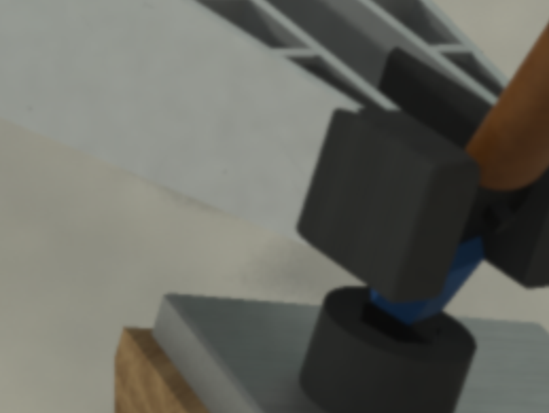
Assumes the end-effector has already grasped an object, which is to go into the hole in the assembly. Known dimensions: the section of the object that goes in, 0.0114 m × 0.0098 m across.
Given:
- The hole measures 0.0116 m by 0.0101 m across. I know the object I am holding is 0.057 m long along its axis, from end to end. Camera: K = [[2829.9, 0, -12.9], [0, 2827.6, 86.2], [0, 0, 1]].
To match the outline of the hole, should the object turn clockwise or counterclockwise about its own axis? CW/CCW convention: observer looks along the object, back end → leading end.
Clockwise
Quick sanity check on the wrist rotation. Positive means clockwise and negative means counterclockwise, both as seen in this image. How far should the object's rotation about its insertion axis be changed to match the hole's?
21.9°
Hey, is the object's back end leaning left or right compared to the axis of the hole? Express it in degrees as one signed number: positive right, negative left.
12.6
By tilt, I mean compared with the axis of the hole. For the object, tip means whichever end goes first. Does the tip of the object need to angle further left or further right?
Further right
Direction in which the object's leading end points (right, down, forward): [-0.30, 0.58, 0.76]
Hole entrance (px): [399, 323]
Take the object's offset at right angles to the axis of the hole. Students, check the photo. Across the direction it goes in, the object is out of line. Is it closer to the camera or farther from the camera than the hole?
Farther
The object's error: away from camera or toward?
Away from the camera.
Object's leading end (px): [403, 289]
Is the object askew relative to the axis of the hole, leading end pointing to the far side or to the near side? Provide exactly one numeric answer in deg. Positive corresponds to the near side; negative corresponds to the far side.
-27.8
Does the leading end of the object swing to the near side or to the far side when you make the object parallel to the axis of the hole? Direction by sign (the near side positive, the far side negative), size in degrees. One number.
27.8
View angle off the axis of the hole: 67.5 degrees
